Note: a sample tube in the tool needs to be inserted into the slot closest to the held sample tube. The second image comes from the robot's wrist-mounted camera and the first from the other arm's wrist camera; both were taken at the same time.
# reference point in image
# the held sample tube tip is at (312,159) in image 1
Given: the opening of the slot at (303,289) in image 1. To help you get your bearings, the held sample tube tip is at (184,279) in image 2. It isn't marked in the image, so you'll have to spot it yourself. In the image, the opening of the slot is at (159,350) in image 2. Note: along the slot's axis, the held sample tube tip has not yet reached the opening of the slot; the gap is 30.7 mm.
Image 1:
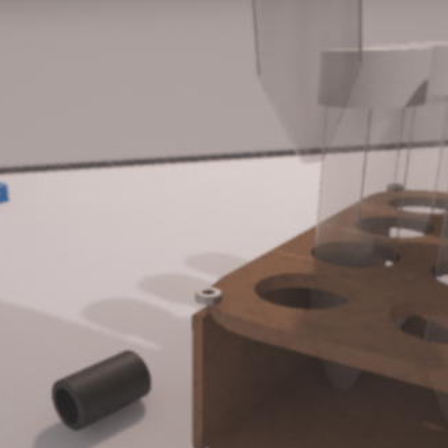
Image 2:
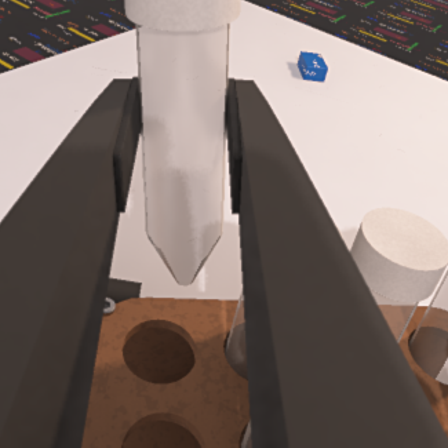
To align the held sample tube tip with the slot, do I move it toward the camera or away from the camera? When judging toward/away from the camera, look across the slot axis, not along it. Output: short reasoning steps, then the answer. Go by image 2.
Image 2: tip at (184,279), slot at (159,350)
Image 1: tip at (312,159), slot at (303,289)
Let g be the gap along the axis, d the offset away from image 2's camera, and s the offset to the right in image 2
s ≈ 3.4 mm
In image 2 it looks 20.6 mm out along the axis: 0.61 g + 0.79 d - 0.01 s = 20.6
In image 1 it looks 30.1 mm out along the axis: 0.93 g + 0.21 d + 0.29 s = 30.1
Solving: g = 30.8 mm, d = 2.4 mm
Answer: Toward
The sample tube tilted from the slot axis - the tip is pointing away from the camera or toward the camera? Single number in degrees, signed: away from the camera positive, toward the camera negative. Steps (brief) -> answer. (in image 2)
Tip at (184,279)
50 mm back along its center line: (183,135)
If it were straight, that would be at (212,141)
The difference has a component of 2.1 px away from the camera
At about 2.11 px/mm, that's 2.1 / 2.11 = 1.0 mm
Its tail end leans asin(1.0 / 50) = 1° that way, so its tip points toward the camera
Answer: -1
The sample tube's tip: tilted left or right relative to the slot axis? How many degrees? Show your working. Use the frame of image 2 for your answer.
Tip at (184,279)
50 mm back along its center line: (183,135)
If it were straight, that would be at (212,141)
The difference has a component of 29.8 px left
At about 3.89 px/mm, that's 29.8 / 3.89 = 7.7 mm
Its tail end leans asin(7.7 / 50) = 9° that way, so its tip points right
Answer: Right, 9°
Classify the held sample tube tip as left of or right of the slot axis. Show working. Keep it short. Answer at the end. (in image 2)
Tip at (184,279), slot at (159,350)
Gap along the axis ≈ 30.7 mm
Pushed straight in, it lands at (171,345)
Its miss has a component of 10.4 px right
Scale that way ≈ 3.09 px/mm
Offset = 10.4 / 3.09 = 3.4 mm
Answer: Right
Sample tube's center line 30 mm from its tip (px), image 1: (306,18)
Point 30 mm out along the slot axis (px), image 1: (312,166)
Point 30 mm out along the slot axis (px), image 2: (172,284)
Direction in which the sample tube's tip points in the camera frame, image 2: [-0.01, 0.88, 0.48]
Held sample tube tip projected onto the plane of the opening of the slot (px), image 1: (303,283)
